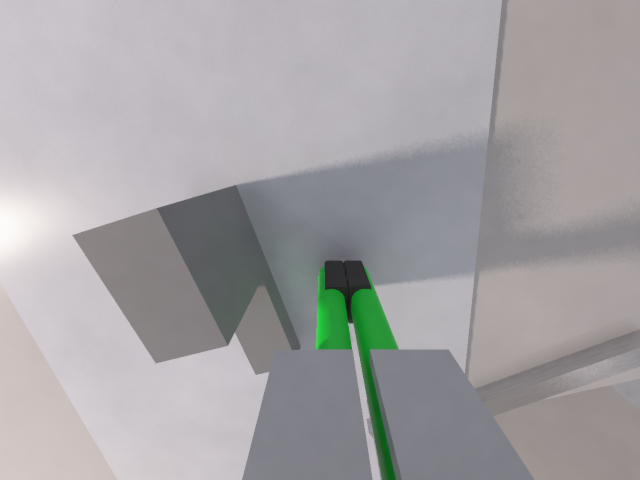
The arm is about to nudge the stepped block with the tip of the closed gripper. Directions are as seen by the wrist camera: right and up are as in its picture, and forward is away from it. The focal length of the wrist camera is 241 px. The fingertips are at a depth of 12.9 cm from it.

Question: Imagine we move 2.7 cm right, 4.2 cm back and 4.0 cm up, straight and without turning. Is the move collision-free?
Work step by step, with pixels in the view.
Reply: Path of the gripper's tip: [343, 276] to [429, 183]
Height above the table: 0.5 cm to 3.1 cm
Nothing is in the way.
Answer: Yes.
